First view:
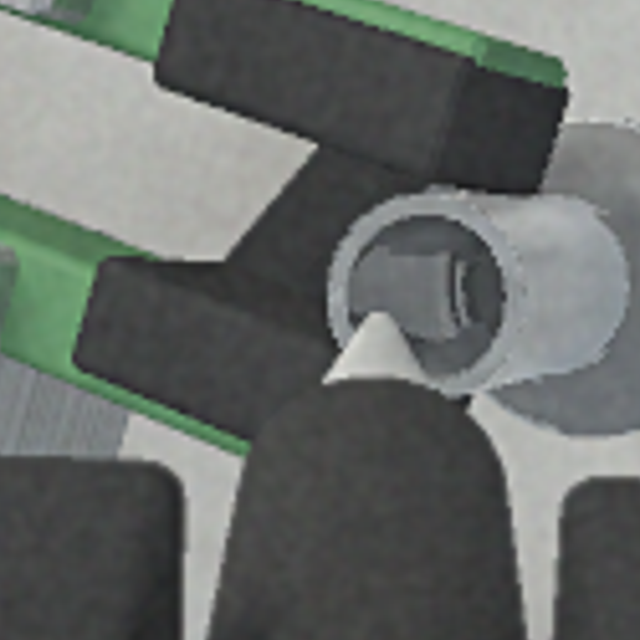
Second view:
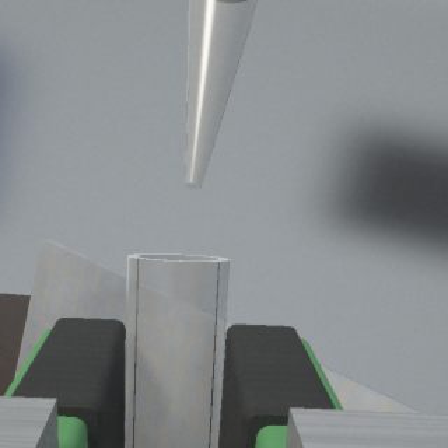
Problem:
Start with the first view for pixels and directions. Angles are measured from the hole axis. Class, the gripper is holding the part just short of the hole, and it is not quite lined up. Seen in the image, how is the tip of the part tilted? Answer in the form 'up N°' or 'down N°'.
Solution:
up 15°
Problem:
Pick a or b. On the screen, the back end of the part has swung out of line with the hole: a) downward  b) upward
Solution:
a
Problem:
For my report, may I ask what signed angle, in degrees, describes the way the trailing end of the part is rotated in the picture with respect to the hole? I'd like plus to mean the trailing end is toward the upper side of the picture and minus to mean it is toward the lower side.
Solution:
-15°
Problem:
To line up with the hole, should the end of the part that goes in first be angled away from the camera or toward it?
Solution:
toward
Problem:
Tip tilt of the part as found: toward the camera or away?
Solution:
As found, the tip is tilted 16° away from the camera.
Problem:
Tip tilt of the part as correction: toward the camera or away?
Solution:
As correction, the tip should be tilted 16° toward the camera.
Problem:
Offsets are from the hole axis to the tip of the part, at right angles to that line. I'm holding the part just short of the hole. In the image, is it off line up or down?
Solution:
down
